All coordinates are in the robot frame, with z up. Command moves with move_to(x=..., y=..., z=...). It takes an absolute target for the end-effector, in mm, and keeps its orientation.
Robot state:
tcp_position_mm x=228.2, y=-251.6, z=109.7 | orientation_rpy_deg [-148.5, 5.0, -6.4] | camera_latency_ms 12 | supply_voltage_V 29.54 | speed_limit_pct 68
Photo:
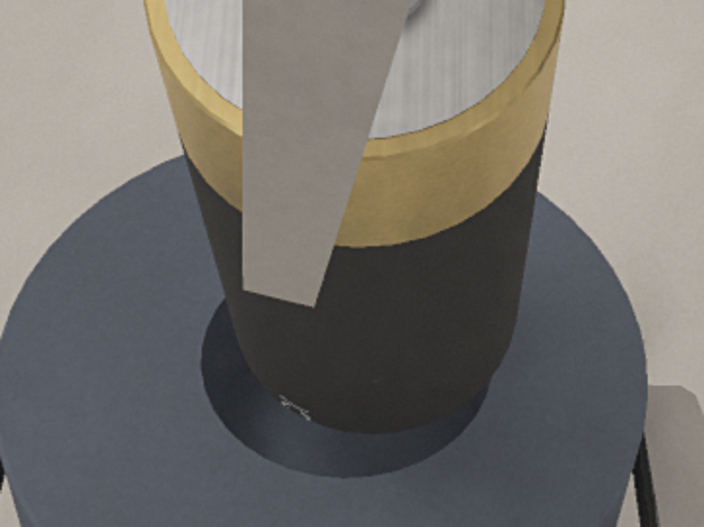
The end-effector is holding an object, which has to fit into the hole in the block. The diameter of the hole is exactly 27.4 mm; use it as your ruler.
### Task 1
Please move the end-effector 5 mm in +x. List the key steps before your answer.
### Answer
Now at x=228.2, y=-251.6, z=109.7
Move by x=5.0, y=0.0, z=0.0
x: 228.2 + 5.0 = 233.2
y: -251.6 + 0.0 = -251.6
z: 109.7 + 0.0 = 109.7
So: move_to(x=233.2, y=-251.6, z=109.7)
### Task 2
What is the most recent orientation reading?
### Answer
[-148.5, 5.0, -6.4]
